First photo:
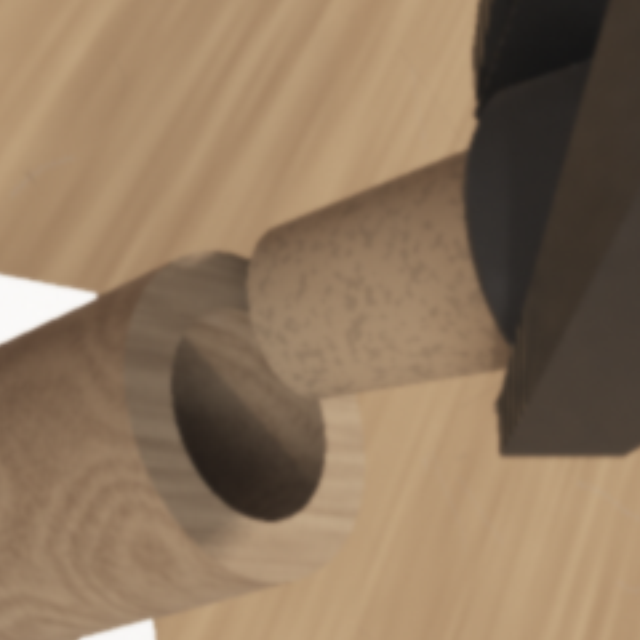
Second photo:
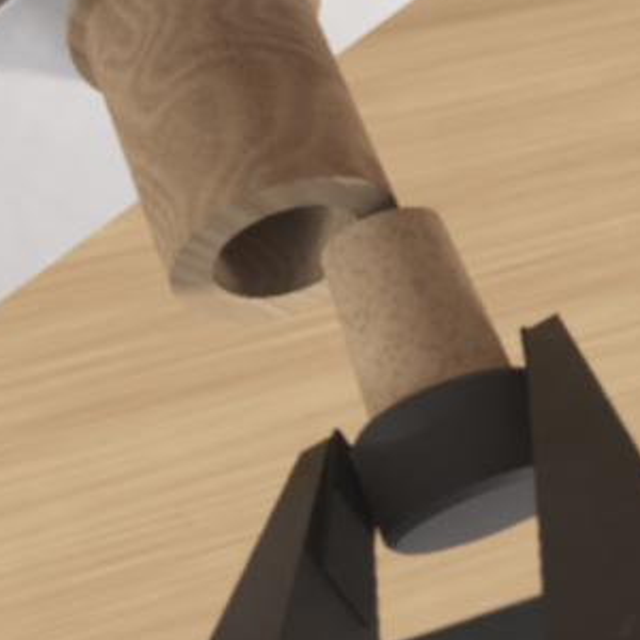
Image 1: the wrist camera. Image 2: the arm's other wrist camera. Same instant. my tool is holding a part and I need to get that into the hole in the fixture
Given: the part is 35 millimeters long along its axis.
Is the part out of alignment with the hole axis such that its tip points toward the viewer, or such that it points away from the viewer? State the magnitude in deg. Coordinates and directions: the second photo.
7° toward
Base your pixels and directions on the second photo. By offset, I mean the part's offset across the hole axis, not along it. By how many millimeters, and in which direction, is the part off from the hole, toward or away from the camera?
1.6 mm away from the camera
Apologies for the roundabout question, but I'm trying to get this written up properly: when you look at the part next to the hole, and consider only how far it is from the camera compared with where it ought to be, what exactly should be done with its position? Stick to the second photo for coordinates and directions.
Move it closer to the camera
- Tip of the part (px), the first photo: [302, 311]
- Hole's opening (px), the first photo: [251, 414]
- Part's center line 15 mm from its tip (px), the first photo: [460, 267]
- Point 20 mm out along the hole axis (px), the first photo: [451, 339]
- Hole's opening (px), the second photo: [288, 253]
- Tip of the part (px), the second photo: [381, 240]
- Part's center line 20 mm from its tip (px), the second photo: [442, 396]
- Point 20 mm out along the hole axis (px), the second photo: [347, 402]
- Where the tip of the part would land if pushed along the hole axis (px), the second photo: [375, 227]
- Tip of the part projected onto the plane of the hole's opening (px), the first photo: [285, 318]
